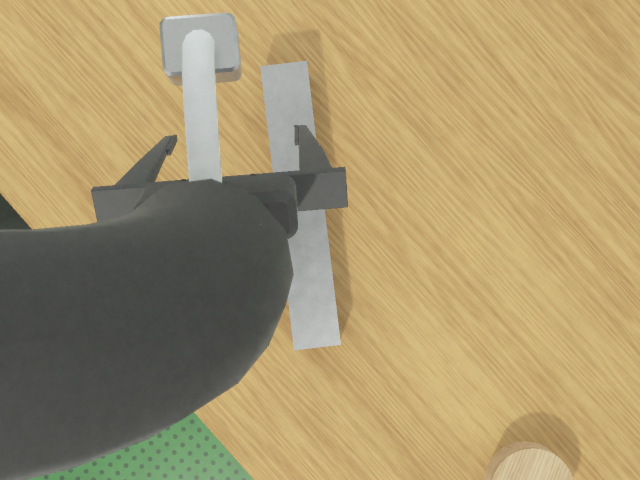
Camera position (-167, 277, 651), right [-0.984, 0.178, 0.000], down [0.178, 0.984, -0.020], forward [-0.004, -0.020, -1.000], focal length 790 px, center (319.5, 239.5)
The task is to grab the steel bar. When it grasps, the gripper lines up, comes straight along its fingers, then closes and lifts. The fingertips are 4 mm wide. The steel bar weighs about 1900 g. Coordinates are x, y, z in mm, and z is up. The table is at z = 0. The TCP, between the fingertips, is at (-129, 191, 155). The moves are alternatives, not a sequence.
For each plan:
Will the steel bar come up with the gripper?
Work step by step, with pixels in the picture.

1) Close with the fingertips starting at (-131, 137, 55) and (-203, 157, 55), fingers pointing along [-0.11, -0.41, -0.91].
Open fingertips: (240, 83) and (338, 91)
Their height above the table: 55 mm
Way in: clear.
Between the pads: nothing. They close 29 mm short of it.
Answer: No

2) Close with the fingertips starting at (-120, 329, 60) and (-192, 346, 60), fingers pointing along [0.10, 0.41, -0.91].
Open fingertips: (270, 336) and (369, 341)
Their height above the table: 60 mm
Way in: clear.
Between the pads: nothing. They close 34 mm short of it.
Answer: No
